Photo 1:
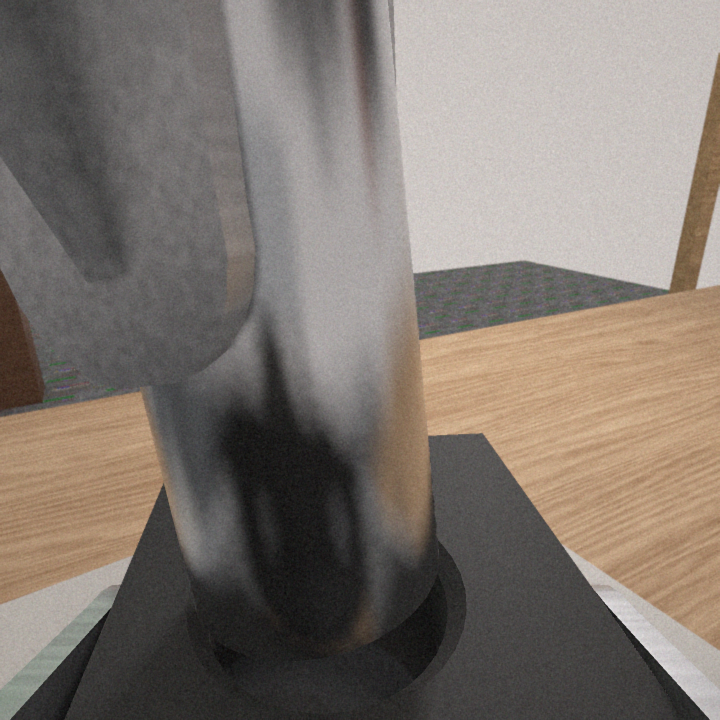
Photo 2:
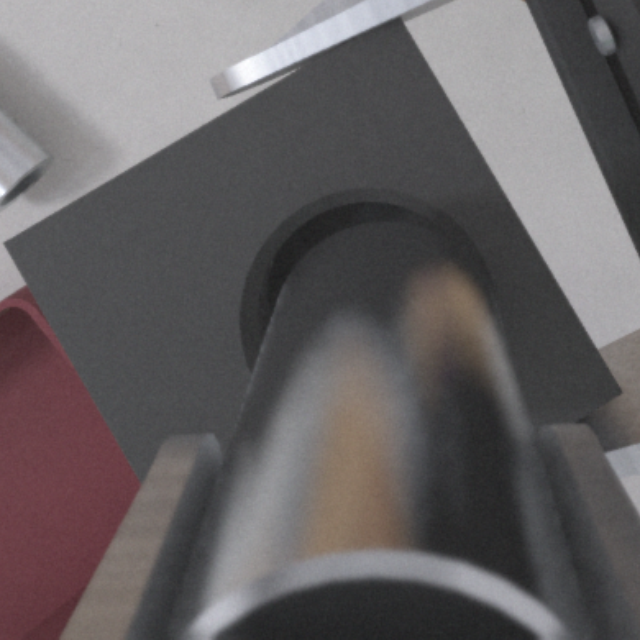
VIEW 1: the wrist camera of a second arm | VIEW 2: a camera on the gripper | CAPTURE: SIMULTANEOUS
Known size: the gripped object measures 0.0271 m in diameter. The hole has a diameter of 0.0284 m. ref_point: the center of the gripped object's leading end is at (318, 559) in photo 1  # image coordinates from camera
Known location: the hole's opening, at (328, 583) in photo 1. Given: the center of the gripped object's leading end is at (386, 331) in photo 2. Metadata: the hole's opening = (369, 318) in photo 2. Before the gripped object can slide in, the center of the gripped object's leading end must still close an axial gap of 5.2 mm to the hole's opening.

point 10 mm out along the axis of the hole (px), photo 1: (328, 513)
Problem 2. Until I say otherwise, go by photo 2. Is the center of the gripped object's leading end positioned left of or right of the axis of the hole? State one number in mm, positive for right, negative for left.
2.1
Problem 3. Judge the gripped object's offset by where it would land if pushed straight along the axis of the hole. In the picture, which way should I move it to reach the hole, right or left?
left
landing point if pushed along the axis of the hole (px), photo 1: (318, 595)
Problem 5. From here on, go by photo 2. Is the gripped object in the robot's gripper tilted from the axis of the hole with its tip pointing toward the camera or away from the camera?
toward
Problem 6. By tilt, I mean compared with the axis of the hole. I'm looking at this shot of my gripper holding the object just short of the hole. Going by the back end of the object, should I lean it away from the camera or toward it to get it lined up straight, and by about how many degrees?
Toward the camera, 9°
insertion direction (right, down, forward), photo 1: [-0.01, 0.94, 0.35]
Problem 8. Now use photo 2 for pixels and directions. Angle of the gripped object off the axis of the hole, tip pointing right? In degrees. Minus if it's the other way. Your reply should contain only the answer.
2
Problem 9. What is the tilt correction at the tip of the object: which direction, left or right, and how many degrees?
Left, 2°
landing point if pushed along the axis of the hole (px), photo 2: (386, 319)
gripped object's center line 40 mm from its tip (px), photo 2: (381, 583)
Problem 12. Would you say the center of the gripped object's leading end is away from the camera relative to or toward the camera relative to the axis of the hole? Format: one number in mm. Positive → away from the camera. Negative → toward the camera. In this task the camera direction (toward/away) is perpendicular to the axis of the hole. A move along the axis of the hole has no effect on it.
0.3
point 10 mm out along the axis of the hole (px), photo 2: (368, 342)
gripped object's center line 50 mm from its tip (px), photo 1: (235, 67)
